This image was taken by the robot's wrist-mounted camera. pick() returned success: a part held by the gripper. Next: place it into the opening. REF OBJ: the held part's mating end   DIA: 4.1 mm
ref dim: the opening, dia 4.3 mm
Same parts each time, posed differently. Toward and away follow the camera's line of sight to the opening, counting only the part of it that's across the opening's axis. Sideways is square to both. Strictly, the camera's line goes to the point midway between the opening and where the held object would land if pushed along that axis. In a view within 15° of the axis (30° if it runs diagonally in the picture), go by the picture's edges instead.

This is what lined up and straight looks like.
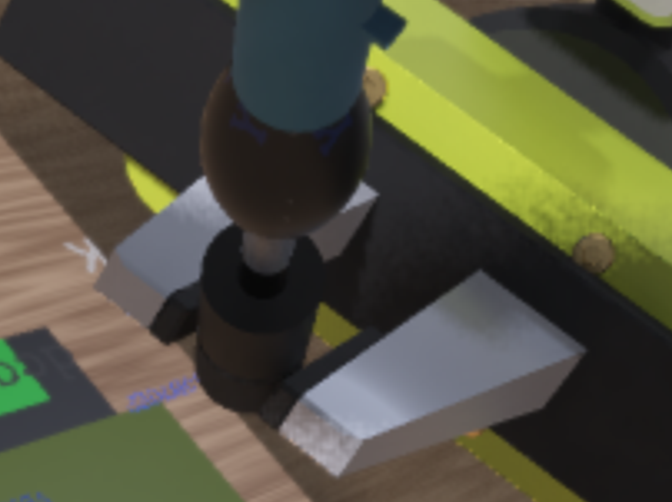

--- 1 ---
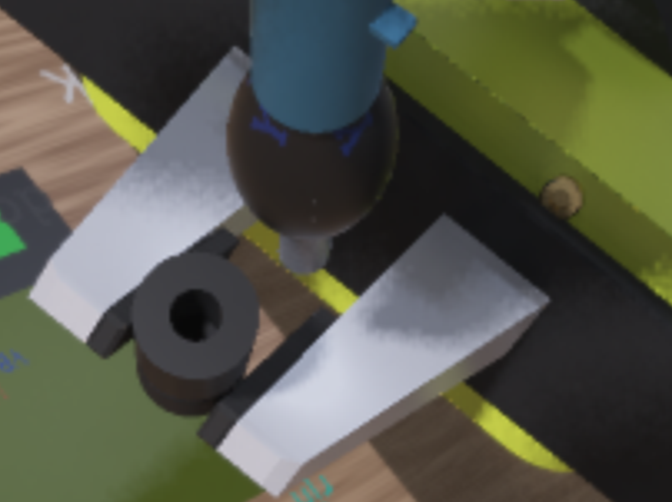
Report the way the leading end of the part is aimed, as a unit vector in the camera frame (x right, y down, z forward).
[0.04, 0.19, 0.98]

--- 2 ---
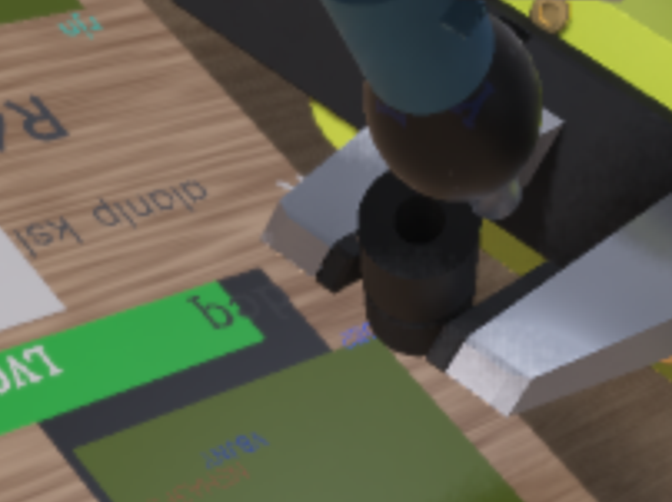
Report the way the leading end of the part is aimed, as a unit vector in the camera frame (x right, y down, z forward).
[0.32, 0.09, 0.94]

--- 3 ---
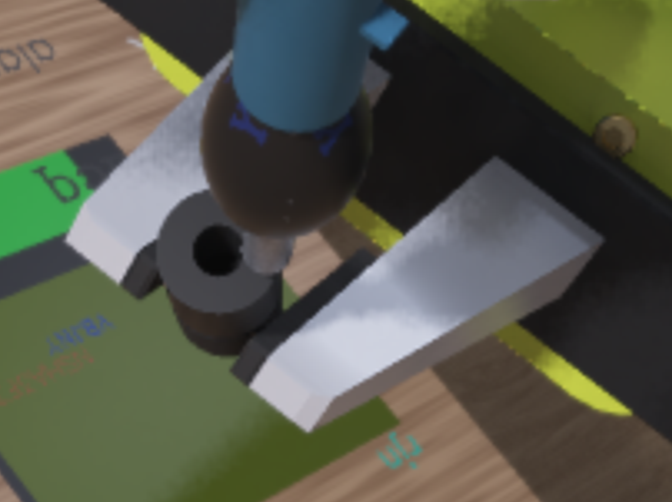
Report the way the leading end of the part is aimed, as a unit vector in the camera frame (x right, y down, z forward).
[-0.02, 0.19, 0.98]

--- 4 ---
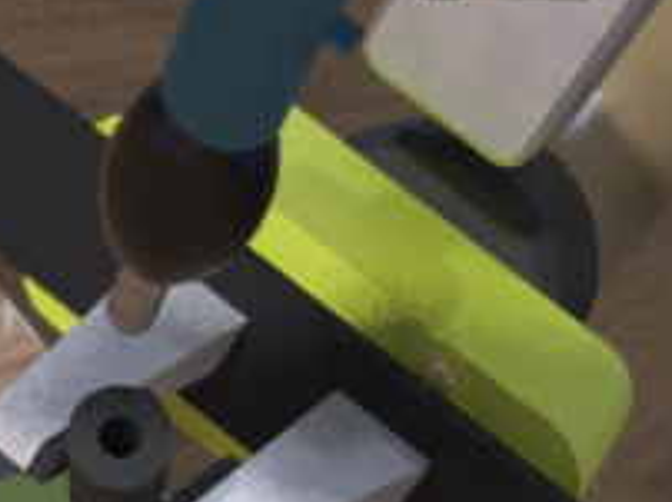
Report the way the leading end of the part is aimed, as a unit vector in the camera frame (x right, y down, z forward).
[-0.24, 0.32, 0.91]

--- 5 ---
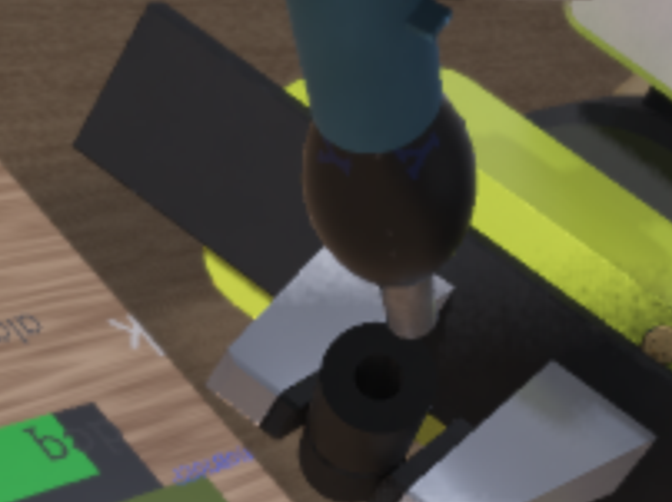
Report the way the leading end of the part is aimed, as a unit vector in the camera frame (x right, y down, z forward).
[0.20, 0.32, 0.93]
